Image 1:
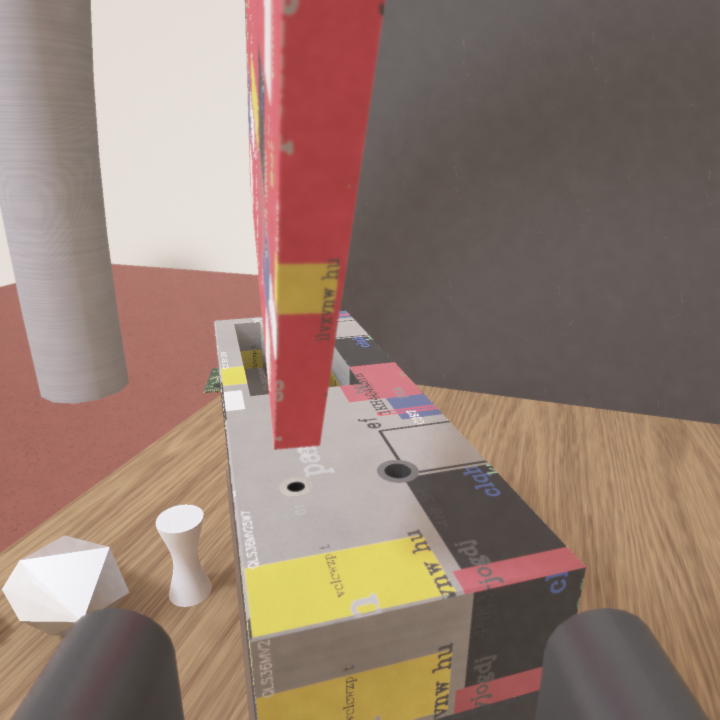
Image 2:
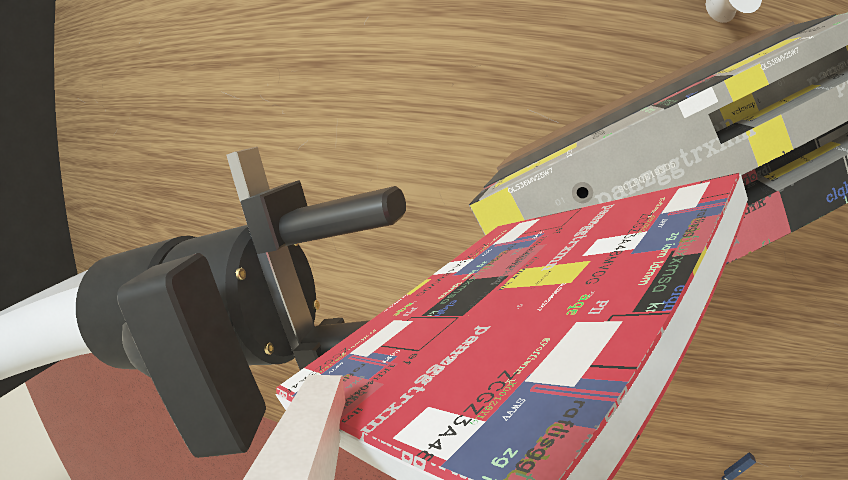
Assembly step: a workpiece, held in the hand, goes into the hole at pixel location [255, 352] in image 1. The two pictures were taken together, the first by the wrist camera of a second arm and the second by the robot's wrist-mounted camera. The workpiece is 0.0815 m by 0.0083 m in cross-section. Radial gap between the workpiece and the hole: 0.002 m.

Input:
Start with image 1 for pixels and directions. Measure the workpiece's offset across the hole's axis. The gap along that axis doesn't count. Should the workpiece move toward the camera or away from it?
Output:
away
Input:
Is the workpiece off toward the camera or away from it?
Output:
toward
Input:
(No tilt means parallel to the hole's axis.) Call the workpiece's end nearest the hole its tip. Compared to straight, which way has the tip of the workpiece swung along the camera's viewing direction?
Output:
Away from the camera
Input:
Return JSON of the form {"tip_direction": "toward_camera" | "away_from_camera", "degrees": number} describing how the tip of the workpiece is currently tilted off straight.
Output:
{"tip_direction": "away_from_camera", "degrees": 30.5}
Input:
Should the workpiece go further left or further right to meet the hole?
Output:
left
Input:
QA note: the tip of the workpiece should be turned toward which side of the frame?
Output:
Right
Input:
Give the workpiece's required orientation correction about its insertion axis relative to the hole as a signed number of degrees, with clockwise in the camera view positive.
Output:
-3.6°
